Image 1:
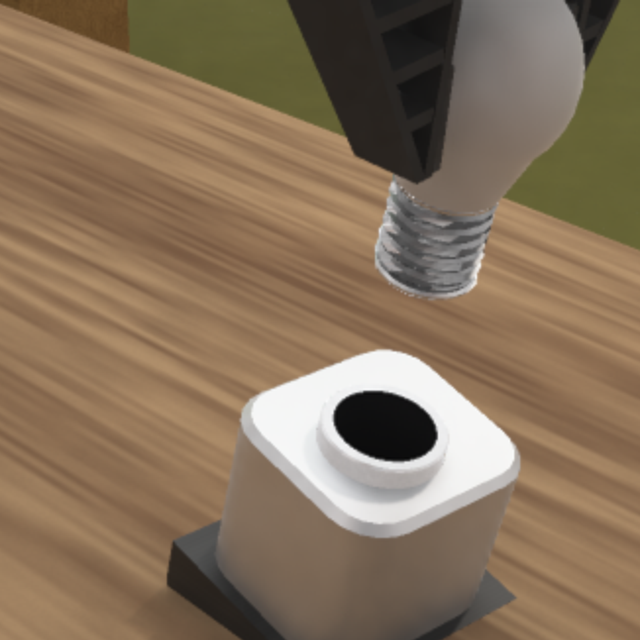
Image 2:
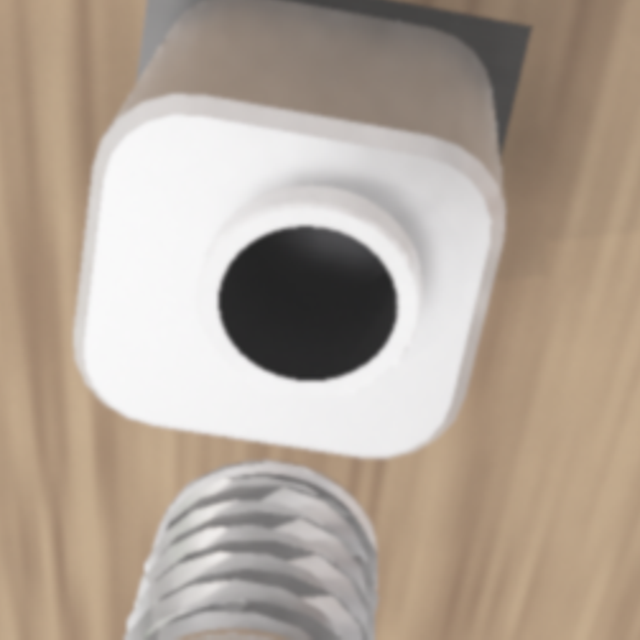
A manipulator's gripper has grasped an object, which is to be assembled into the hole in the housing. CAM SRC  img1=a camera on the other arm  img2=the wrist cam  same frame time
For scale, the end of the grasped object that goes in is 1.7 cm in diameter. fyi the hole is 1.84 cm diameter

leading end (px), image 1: (424, 270)
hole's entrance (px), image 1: (385, 425)
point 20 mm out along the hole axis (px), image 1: (410, 334)
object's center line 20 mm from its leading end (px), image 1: (452, 162)
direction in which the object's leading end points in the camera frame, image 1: [-0.23, 0.70, 0.67]
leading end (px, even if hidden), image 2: (268, 544)
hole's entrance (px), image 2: (308, 305)
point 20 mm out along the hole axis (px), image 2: (285, 432)
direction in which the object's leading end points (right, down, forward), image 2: [-0.03, -0.34, 0.94]
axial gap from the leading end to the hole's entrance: 32.8 mm
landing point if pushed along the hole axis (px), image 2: (310, 309)
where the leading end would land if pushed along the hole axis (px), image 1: (382, 424)
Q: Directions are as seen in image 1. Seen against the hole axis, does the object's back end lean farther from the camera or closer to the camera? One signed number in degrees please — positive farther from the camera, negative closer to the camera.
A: -0.1
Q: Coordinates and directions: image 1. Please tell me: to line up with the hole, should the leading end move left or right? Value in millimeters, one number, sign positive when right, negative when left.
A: 0.5
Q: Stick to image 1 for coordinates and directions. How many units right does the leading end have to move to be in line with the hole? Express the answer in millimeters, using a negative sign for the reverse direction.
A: 0.5
